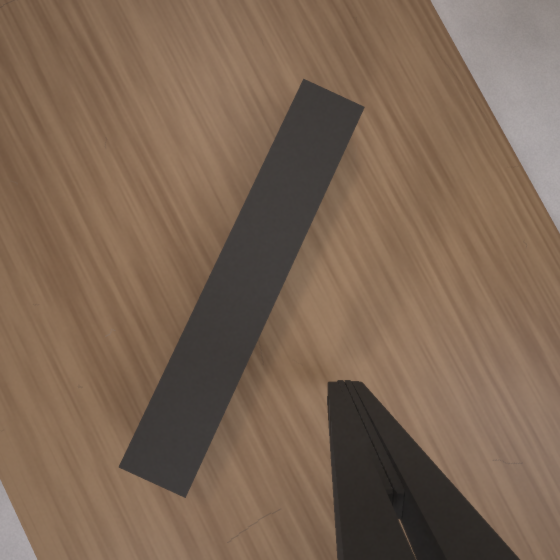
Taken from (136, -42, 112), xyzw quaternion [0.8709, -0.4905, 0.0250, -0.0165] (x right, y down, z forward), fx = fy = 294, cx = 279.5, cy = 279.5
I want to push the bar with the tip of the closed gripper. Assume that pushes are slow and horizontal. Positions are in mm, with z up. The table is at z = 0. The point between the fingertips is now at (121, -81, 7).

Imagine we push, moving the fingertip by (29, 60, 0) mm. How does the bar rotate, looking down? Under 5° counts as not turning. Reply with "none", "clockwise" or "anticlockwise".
anticlockwise

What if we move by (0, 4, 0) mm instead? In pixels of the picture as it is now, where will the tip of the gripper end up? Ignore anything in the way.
(332, 382)
